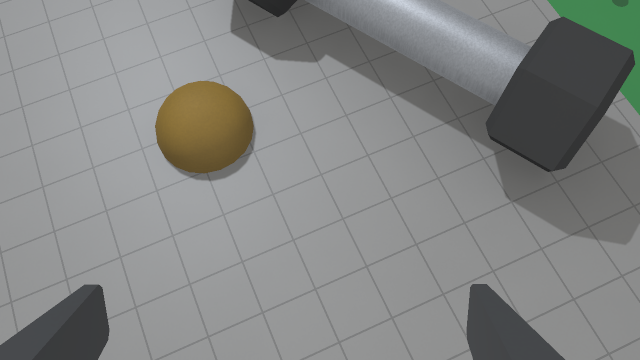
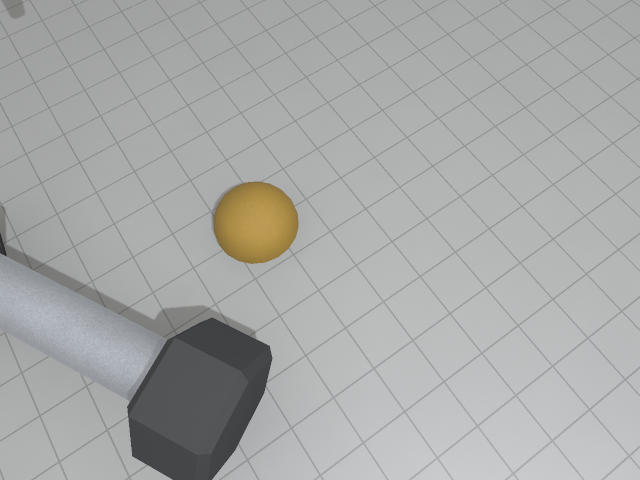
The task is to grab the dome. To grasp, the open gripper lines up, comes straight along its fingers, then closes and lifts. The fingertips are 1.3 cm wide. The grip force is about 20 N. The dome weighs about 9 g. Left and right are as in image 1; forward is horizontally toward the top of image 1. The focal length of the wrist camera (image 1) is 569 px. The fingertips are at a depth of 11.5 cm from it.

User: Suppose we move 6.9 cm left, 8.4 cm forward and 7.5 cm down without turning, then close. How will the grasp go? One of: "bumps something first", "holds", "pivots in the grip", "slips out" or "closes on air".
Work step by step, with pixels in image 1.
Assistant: Open fingertips: [35, 133] and [223, 132]
Their height above the table: 0.8 cm
Way in: a finger hits the dome at [219, 137].
Answer: bumps something first
